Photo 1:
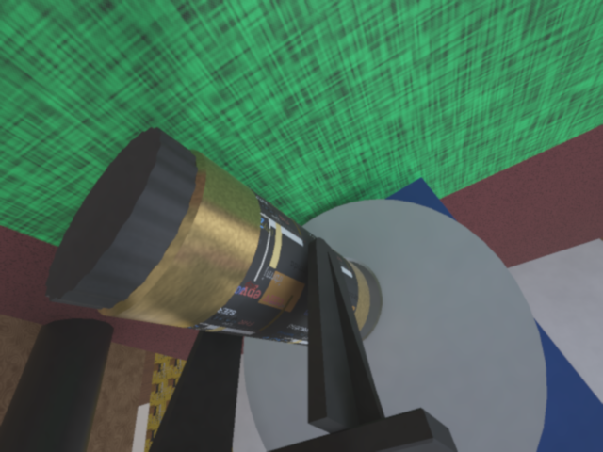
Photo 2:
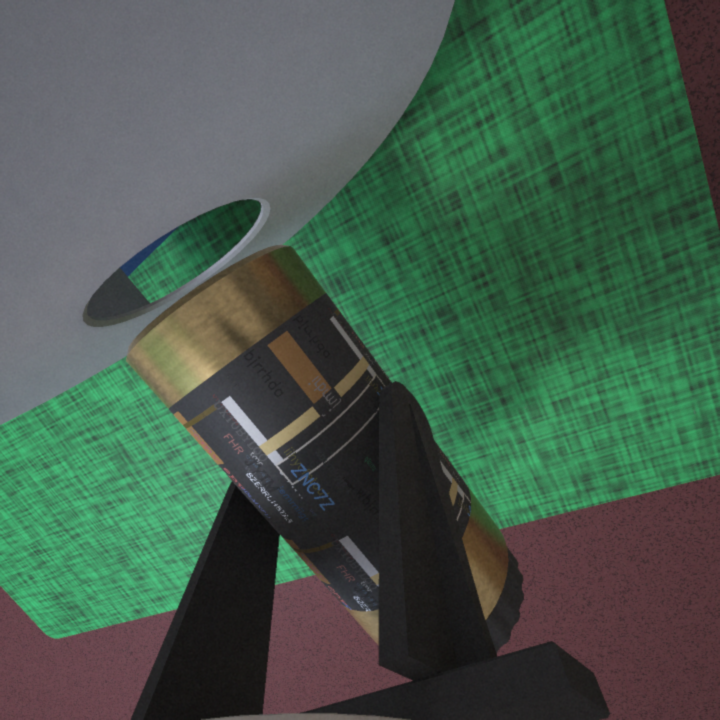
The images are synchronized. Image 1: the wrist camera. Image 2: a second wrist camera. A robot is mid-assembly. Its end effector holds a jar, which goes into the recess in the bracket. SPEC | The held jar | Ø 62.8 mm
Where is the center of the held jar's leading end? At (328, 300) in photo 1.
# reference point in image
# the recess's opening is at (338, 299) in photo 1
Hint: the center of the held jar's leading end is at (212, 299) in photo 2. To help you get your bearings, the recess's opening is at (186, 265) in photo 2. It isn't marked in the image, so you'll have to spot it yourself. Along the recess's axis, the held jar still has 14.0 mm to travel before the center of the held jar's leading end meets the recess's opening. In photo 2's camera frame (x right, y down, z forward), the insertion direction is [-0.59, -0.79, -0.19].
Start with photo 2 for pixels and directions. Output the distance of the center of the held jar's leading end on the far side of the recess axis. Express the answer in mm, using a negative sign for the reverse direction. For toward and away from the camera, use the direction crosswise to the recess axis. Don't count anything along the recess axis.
-3.4
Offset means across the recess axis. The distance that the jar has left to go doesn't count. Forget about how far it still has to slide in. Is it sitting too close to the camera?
Yes
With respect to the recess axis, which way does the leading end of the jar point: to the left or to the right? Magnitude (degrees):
0°
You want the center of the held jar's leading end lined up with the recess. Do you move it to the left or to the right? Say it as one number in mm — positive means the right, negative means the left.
0.4
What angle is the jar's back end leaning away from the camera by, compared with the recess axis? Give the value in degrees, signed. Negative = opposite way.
0
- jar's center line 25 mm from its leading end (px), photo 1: (309, 292)
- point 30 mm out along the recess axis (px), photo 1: (317, 290)
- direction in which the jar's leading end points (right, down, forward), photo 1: [0.56, 0.41, 0.71]
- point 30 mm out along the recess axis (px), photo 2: (245, 338)
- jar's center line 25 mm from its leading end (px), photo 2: (260, 360)
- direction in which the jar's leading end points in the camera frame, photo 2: [-0.58, -0.79, -0.19]
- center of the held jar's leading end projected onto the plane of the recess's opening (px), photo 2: (183, 263)
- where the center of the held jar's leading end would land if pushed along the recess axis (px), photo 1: (337, 304)
